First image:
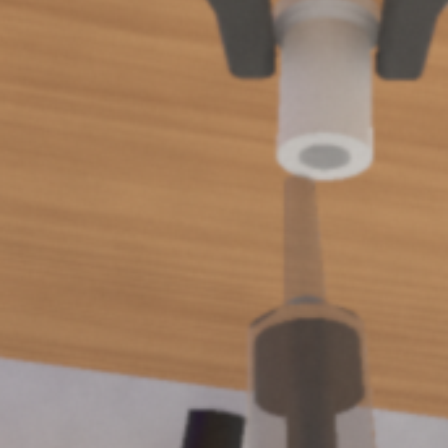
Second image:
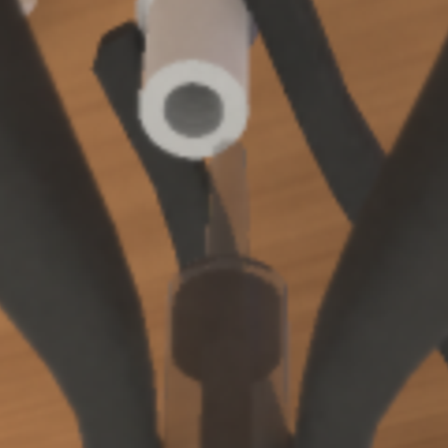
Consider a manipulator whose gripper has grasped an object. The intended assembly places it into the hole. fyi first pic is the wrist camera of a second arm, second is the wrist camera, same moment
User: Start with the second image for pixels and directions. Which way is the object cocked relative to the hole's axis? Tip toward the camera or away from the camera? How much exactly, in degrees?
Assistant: Toward, 10°
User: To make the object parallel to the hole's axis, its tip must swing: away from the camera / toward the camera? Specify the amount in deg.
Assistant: Away, 10°
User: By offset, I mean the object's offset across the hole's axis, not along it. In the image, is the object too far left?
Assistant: No
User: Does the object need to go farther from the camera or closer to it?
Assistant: Closer to the camera, by 1.4 mm.
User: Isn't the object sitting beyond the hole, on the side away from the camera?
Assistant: Yes
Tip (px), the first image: x=299, y=182
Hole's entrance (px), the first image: x=324, y=157
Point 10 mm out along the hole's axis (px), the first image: x=323, y=230
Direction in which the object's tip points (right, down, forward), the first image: [-0.06, -0.78, 0.62]
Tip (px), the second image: x=229, y=152
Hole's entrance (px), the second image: x=193, y=111
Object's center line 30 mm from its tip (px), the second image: x=226, y=381
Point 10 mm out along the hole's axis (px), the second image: x=190, y=167
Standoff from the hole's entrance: 5.2 mm
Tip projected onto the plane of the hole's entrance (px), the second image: x=230, y=123
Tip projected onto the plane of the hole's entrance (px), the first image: x=300, y=144
